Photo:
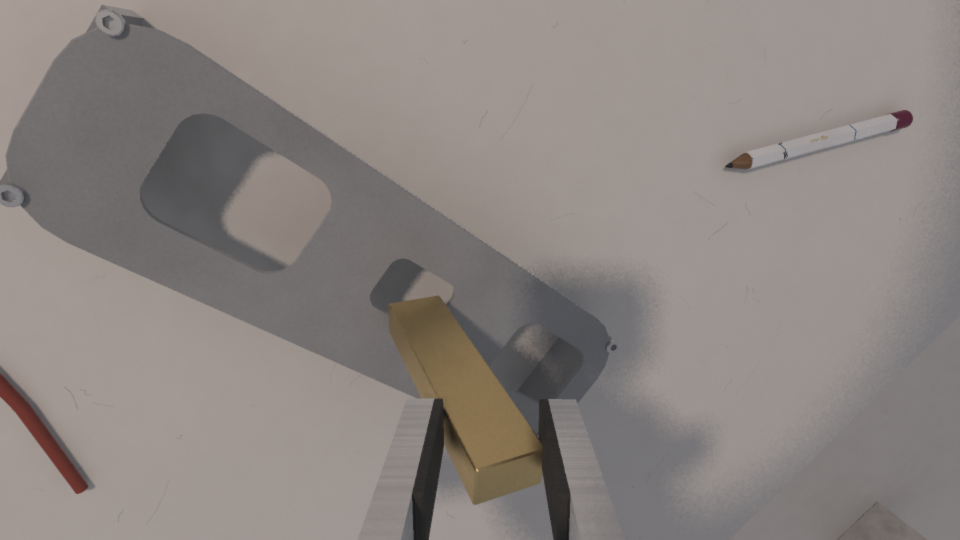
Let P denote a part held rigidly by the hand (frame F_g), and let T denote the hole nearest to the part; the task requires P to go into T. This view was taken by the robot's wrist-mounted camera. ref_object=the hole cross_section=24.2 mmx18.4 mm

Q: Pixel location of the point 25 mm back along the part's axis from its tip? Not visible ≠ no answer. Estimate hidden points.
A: [441, 360]
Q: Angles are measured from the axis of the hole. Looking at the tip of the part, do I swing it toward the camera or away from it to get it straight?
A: Away
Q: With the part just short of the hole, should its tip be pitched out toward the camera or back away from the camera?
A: Back away from the camera
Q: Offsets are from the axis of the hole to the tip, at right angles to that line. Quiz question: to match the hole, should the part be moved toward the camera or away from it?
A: Toward it
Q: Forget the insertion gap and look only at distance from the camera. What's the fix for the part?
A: Move it toward the camera.
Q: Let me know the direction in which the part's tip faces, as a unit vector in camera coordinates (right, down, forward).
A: [-0.40, -0.44, 0.80]
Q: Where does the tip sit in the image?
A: [414, 313]
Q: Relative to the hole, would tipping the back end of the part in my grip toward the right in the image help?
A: No
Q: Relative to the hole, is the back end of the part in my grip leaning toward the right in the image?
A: Yes
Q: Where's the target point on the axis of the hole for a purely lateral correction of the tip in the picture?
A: [415, 299]
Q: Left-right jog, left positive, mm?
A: -2.1 mm
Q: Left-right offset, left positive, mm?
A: 2.1 mm
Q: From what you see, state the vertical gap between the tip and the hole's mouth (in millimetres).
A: 2.6
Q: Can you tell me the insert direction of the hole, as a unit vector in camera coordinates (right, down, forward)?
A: [-0.32, -0.38, 0.87]
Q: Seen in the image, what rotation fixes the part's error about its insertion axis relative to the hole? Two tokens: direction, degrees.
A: clockwise 37
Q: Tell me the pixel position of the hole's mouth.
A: [413, 295]
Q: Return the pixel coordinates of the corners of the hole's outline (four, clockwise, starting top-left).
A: [398, 253], [460, 290], [427, 335], [363, 301]
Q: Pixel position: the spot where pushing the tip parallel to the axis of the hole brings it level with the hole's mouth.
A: [412, 309]
